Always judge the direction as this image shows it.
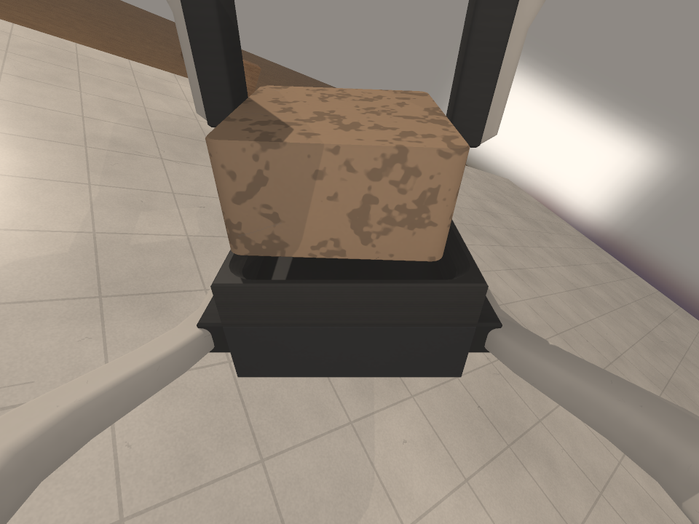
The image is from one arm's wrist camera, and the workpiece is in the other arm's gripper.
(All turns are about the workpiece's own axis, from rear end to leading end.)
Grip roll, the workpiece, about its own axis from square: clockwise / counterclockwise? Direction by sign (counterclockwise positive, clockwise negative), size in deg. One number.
7
